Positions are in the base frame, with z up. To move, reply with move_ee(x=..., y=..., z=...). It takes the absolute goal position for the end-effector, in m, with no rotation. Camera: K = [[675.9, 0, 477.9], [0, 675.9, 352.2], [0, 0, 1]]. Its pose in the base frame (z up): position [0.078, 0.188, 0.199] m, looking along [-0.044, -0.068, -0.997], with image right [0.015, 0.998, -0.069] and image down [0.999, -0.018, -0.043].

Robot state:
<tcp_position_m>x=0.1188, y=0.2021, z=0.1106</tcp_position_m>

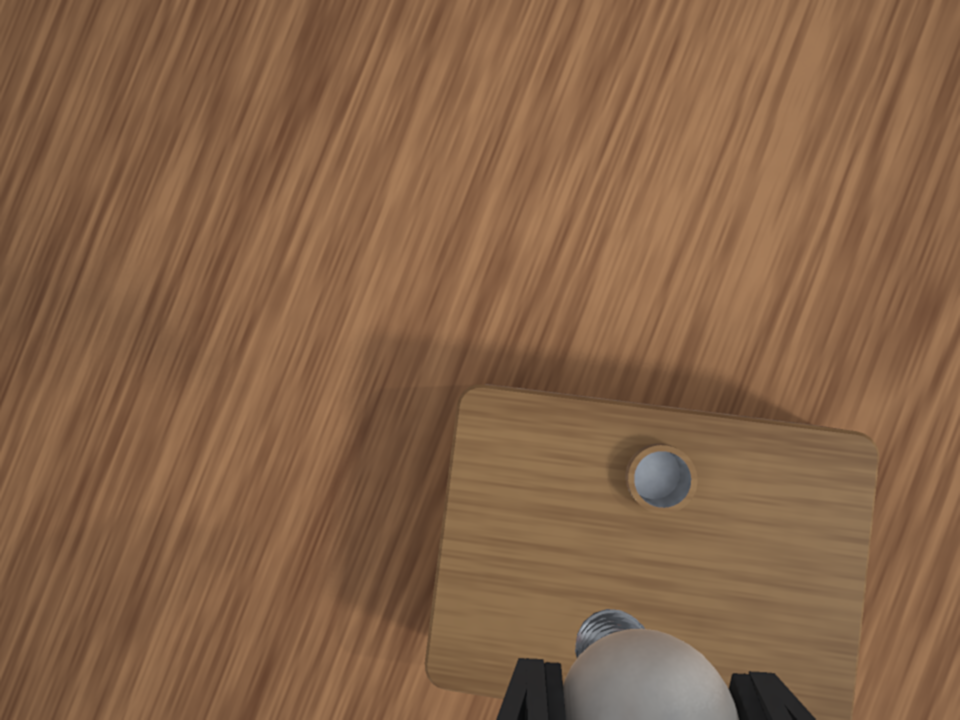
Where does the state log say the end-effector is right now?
x=0.1188, y=0.2021, z=0.1106

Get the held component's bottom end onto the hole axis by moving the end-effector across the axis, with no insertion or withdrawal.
move_ee(x=0.1008, y=0.2217, z=0.1106)

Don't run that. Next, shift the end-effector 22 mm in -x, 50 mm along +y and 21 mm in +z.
move_ee(x=0.0968, y=0.2521, z=0.1316)
